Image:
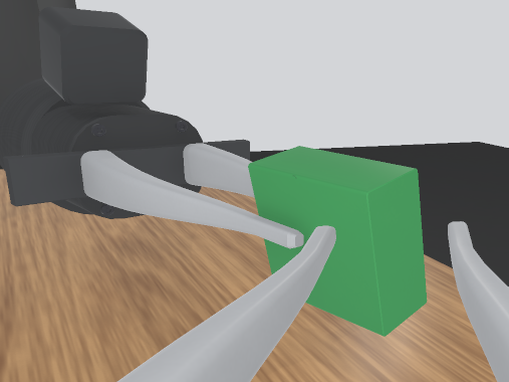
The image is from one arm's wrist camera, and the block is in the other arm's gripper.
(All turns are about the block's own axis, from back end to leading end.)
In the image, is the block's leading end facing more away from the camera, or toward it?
Toward
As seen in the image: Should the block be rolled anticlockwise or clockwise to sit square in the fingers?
Clockwise
